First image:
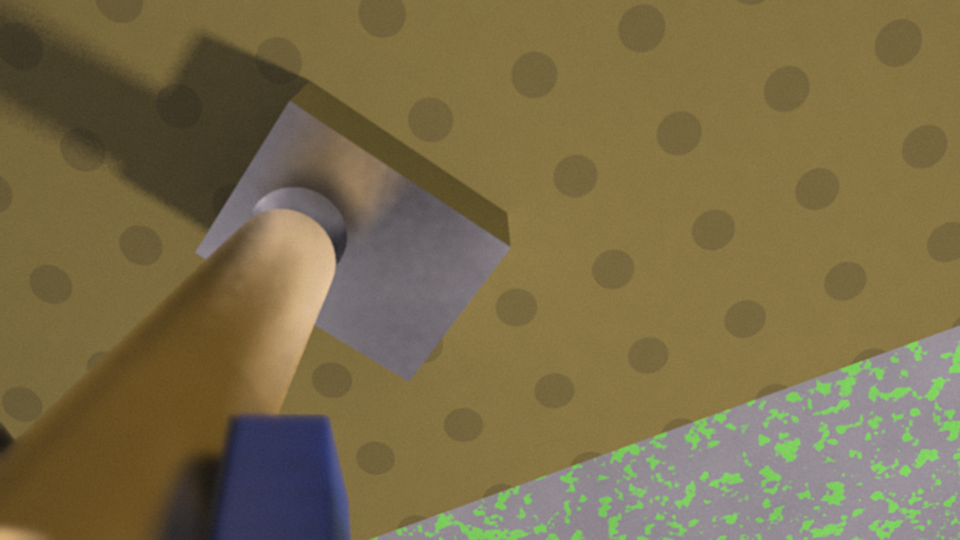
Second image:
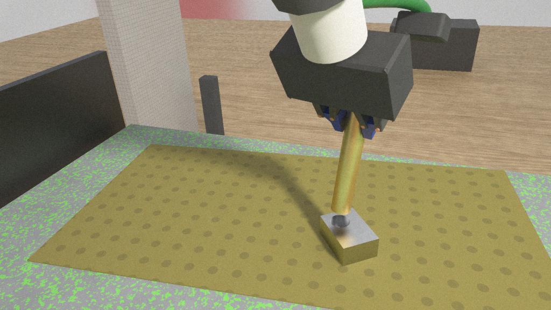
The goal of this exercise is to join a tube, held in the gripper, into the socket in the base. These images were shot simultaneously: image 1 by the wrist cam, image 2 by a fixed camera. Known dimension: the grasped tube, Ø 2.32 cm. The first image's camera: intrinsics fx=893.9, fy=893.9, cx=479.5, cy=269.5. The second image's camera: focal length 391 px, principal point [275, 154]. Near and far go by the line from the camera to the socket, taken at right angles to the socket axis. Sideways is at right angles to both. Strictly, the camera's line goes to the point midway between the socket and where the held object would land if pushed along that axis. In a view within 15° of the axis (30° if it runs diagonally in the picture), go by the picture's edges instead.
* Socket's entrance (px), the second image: [340, 221]
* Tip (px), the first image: [282, 260]
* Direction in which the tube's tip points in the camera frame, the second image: [-0.08, 0.90, 0.42]
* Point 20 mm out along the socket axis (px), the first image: [280, 265]
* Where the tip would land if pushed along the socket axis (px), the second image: [340, 221]
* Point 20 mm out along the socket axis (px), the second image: [340, 207]
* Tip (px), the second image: [340, 209]
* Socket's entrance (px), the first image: [297, 234]
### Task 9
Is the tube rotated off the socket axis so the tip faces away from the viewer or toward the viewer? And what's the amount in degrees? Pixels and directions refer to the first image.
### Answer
8° away
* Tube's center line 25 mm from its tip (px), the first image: [262, 290]
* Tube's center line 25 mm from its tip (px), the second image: [344, 190]
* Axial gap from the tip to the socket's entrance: 17.6 mm
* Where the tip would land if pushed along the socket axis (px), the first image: [297, 234]
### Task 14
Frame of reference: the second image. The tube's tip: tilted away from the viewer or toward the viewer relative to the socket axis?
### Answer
Toward
